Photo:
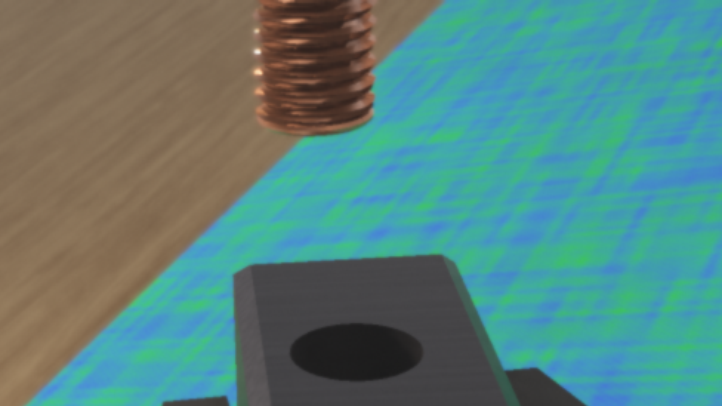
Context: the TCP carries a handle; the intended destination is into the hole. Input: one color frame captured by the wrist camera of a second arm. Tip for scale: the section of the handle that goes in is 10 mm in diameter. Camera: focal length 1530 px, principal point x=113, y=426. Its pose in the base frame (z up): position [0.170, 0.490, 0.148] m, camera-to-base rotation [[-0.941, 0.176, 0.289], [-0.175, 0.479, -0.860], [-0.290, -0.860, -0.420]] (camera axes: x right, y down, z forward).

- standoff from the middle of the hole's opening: 19 mm
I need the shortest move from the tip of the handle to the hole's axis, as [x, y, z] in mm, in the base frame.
[-3.6, 5.1, -0.8]
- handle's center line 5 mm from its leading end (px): x=314, y=59
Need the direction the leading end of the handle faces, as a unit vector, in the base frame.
[0.23, 0.00, -0.97]
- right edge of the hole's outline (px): x=423, y=350
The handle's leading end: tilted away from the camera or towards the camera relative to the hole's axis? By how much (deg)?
0.0°
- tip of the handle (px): x=315, y=119
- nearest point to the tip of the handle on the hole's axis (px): x=357, y=138
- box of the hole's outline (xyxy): [289, 323, 423, 381]
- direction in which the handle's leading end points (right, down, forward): [0.07, 0.88, 0.48]
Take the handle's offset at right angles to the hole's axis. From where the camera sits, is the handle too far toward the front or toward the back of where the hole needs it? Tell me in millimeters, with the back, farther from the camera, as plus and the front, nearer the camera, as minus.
+5 mm
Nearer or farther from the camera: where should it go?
nearer
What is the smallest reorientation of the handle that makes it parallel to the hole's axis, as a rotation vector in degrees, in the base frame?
[0, 0, 0]
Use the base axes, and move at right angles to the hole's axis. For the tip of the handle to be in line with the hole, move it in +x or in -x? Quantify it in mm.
-x, 4 mm
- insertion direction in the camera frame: [0.07, 0.88, 0.48]
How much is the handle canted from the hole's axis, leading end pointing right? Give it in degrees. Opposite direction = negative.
0.0
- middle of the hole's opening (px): x=356, y=351
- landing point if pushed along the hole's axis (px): x=316, y=325
